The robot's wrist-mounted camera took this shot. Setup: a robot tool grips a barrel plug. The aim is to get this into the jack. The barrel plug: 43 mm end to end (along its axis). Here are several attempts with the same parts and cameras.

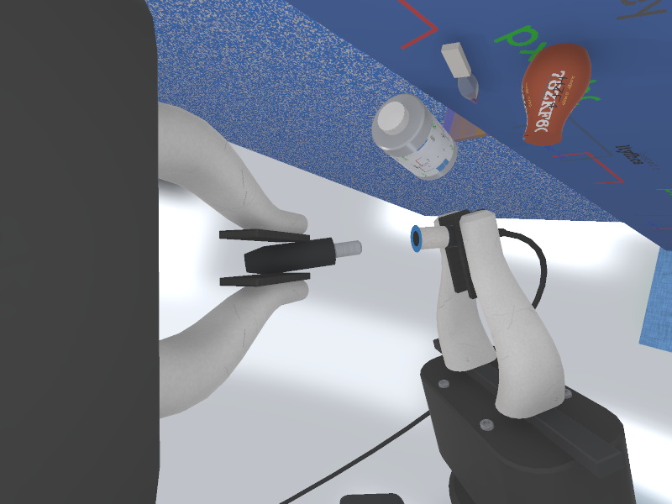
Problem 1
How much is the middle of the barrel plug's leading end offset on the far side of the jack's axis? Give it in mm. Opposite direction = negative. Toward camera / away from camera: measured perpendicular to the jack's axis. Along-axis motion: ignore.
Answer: -2.6
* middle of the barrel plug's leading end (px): (360, 247)
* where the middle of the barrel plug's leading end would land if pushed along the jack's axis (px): (419, 242)

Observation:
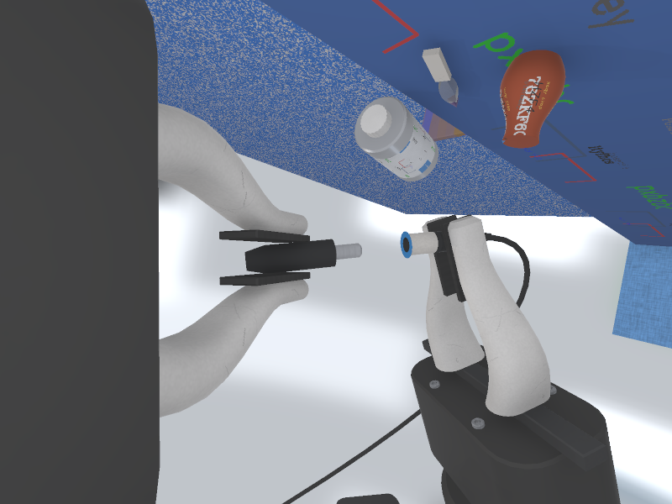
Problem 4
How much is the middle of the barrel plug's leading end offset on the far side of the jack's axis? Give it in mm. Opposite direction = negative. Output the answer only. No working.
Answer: -4.1
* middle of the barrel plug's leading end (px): (360, 250)
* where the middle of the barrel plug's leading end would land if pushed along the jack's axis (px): (410, 245)

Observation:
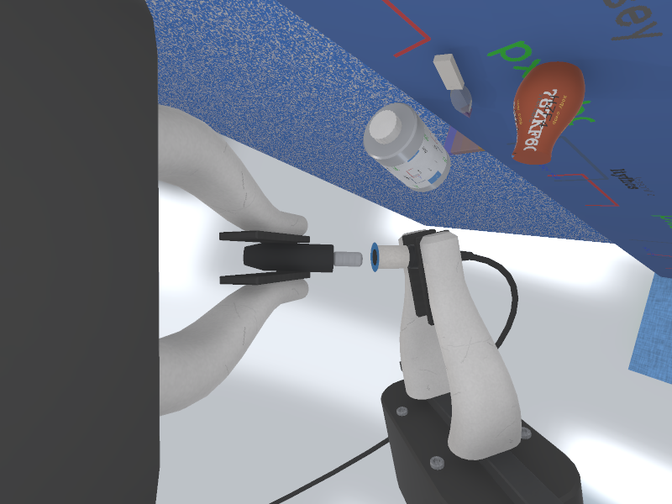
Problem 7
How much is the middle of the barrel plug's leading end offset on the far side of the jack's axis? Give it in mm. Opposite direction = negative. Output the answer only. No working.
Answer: +1.1
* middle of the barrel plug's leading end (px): (361, 259)
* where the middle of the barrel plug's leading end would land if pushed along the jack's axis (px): (373, 259)

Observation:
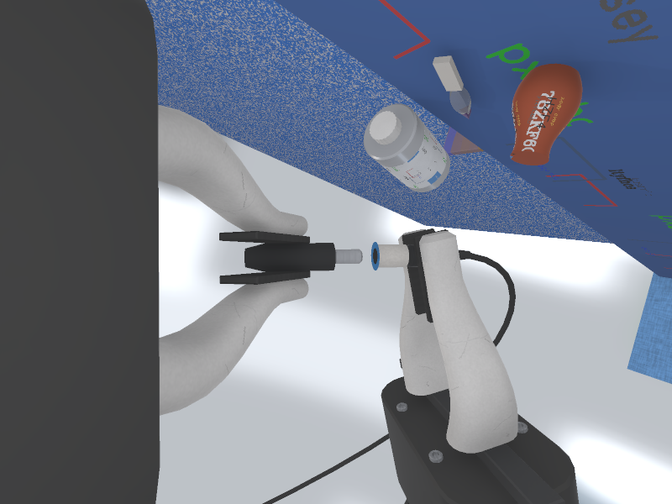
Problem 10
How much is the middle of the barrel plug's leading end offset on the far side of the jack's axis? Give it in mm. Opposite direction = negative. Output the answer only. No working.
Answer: 0.0
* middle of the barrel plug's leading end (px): (361, 256)
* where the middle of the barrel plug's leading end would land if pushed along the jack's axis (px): (375, 256)

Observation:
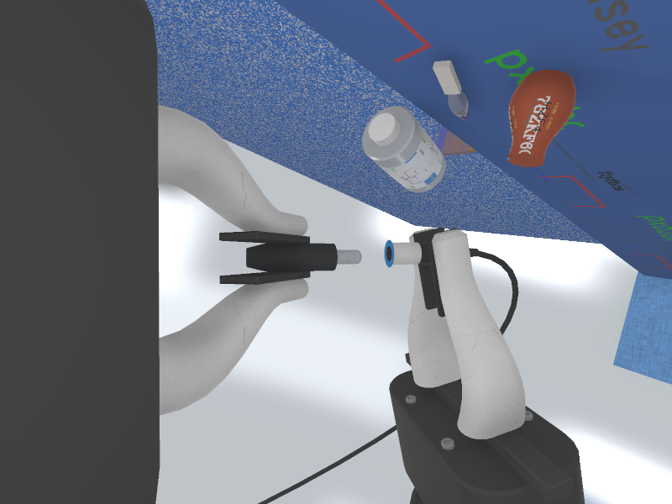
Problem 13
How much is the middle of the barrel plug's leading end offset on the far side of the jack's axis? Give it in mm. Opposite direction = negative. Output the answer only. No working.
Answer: -0.8
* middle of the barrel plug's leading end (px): (359, 256)
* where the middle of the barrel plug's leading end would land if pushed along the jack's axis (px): (389, 256)

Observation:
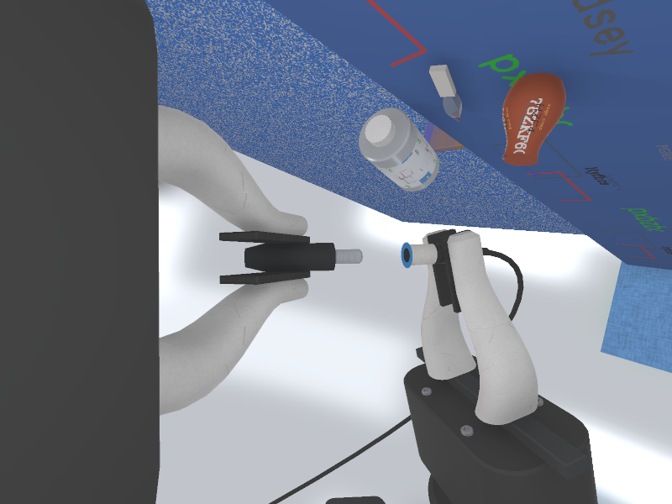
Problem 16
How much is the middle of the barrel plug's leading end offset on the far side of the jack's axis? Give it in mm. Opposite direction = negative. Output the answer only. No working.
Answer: -10.4
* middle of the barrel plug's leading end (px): (361, 256)
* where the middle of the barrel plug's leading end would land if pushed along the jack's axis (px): (418, 253)

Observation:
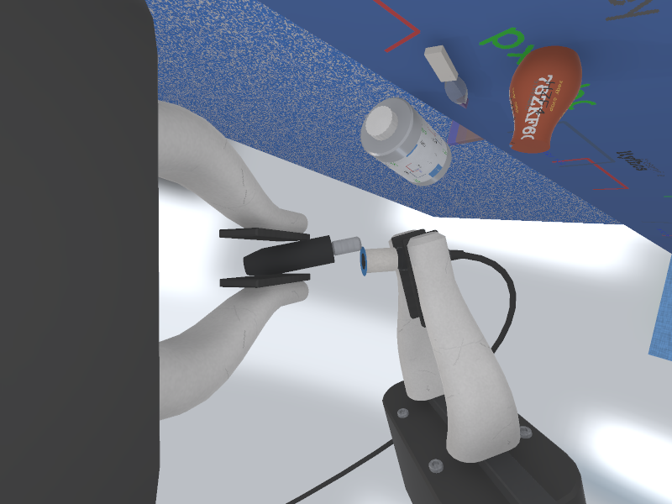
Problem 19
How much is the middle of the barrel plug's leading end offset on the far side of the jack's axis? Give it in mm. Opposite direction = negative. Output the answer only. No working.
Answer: +0.9
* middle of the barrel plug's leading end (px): (360, 243)
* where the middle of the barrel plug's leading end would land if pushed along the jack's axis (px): (361, 243)

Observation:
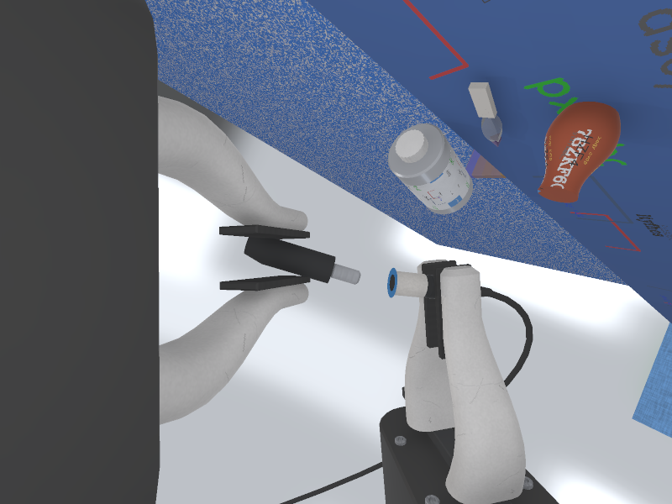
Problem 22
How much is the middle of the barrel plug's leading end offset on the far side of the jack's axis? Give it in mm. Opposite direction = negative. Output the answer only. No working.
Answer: +4.1
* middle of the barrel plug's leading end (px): (359, 278)
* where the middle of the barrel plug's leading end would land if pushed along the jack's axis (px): (388, 281)
